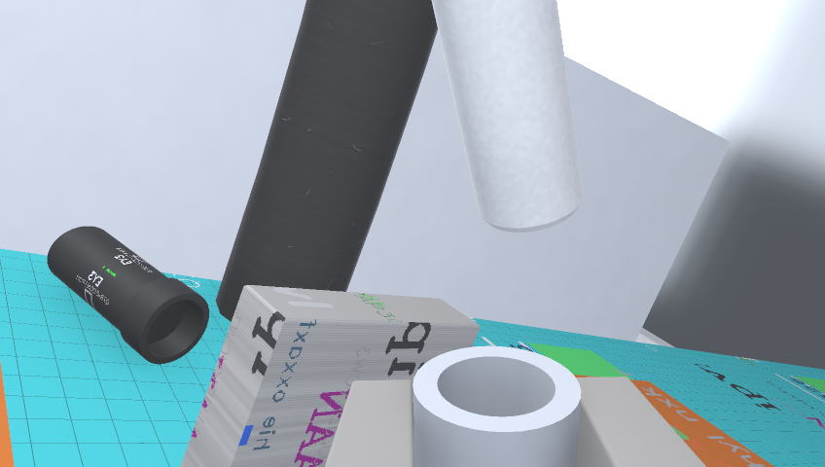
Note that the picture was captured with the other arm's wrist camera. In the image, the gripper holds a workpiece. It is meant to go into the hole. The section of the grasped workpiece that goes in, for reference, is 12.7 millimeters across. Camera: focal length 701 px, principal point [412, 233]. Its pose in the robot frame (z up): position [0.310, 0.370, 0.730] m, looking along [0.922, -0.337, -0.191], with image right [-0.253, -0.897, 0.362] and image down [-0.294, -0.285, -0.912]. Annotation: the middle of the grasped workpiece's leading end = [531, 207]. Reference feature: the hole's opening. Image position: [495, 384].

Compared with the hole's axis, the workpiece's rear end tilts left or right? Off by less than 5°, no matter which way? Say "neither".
left

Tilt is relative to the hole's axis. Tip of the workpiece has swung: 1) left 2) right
2

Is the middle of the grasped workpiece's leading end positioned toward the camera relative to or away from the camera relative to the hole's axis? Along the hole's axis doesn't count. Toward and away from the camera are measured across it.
toward

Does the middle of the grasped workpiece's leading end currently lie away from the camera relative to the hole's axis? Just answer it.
no

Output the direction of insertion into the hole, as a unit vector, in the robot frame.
[0.00, -0.39, -0.92]

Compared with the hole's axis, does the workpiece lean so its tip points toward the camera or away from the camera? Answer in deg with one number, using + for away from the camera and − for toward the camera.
13

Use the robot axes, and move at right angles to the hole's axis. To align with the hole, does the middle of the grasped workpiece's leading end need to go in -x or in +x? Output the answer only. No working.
+x

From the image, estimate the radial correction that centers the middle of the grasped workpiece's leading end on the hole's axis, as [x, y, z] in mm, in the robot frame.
[4.0, 2.2, -0.9]

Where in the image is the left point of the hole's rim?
[437, 380]

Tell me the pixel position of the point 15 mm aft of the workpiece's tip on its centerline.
[510, 91]

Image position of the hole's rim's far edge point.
[497, 356]

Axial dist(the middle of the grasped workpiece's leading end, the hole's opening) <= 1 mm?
no

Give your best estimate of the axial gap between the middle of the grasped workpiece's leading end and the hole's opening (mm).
26.1
